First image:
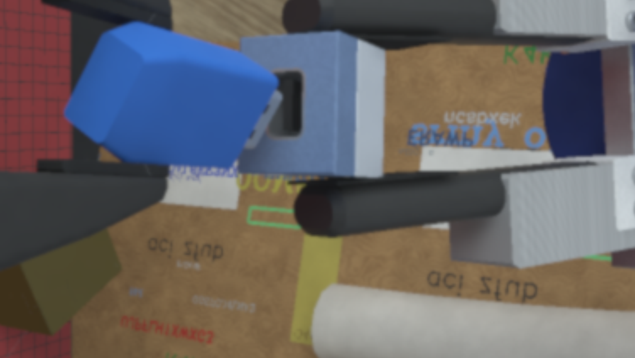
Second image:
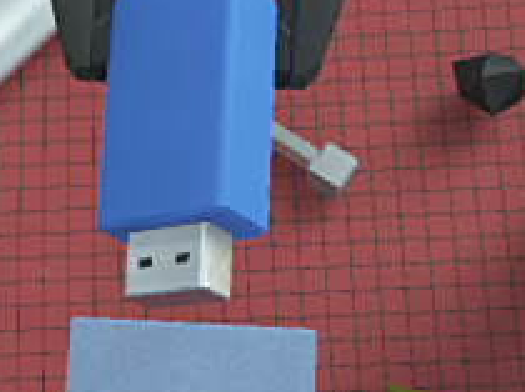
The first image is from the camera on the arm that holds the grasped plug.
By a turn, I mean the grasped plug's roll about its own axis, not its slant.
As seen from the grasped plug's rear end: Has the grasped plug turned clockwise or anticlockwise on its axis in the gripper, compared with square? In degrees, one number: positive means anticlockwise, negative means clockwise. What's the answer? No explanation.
-32
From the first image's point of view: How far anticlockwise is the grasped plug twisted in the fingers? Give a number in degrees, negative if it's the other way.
-32
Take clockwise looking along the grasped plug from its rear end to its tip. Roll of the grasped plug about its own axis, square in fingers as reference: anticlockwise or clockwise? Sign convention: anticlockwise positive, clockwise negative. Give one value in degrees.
-32
